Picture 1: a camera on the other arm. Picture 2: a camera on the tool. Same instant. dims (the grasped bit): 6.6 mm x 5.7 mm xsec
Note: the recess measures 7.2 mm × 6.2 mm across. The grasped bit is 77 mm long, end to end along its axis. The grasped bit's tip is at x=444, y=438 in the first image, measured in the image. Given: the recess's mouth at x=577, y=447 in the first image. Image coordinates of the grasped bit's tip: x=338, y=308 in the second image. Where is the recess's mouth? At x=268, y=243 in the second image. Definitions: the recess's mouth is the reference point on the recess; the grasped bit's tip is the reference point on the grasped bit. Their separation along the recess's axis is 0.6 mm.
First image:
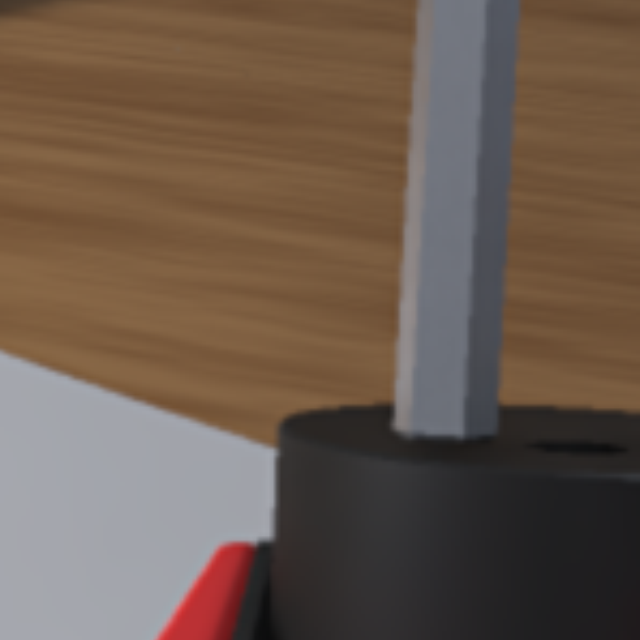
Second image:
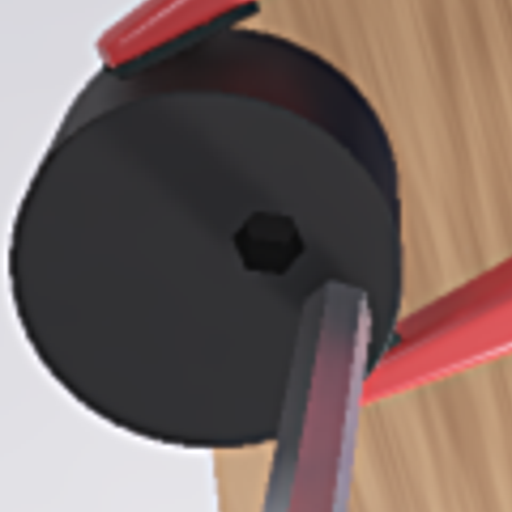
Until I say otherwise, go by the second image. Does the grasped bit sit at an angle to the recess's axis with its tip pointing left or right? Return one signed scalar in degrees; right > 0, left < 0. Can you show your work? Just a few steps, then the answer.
Tip at x=338, y=308
30 mm back along its center line: x=311, y=471
If it were straight, that would be at x=332, y=464
The difference has a component of 19.6 px left
At about 12.4 px/mm, that's 19.6 / 12.4 = 1.6 mm
Its rear end leans asin(1.6 / 30) = 3° that way, so its tip points right
Answer: 3
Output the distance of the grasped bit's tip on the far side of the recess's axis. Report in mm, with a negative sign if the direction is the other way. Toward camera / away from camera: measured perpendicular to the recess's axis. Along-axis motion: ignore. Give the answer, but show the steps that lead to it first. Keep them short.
The second image: tip at x=338, y=308, recess at x=268, y=243
The first image: tip at x=444, y=438, recess at x=577, y=447
Let g be the gap along the axis, d the offset away from the second image's camera, and s the offset to the right in the second image
s ≈ 7.1 mm
In the second image it looks 5.4 mm out along the axis: 0.39 g + 0.92 d - 0.05 s = 5.4
In the first image it looks 0.1 mm out along the axis: 0.99 g + 0.05 d - 0.11 s = 0.1
Solving: g = 0.6 mm, d = 6.0 mm
Answer: 6.0
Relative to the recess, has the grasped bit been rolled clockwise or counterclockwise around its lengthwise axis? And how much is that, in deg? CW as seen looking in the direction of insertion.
8° clockwise
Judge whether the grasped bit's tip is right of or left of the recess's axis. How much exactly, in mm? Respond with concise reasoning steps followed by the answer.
Tip at x=338, y=308, recess at x=268, y=243
Gap along the axis ≈ 0.6 mm
Pushed straight in, it lands at x=338, y=305
Its miss has a component of 74.4 px right
Scale that way ≈ 10.44 px/mm
Offset = 74.4 / 10.44 = 7.1 mm
Answer: 7.1 mm right
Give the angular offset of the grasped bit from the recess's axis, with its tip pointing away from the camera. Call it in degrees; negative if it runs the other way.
-2
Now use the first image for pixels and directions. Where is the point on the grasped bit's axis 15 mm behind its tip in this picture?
x=457, y=203
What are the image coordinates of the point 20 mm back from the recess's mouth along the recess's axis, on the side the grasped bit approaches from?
x=593, y=143
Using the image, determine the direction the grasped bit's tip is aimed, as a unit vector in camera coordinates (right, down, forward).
[-0.05, 0.99, -0.14]
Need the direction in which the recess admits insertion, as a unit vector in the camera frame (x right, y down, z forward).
[-0.05, 1.00, -0.08]
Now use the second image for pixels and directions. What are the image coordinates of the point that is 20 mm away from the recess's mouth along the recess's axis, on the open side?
x=256, y=334
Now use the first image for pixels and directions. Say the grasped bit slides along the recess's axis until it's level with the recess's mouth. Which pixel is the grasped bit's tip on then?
x=444, y=448
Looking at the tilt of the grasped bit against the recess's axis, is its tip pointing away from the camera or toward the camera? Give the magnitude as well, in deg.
3° toward
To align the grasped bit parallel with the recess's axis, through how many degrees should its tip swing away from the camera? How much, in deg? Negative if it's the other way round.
3
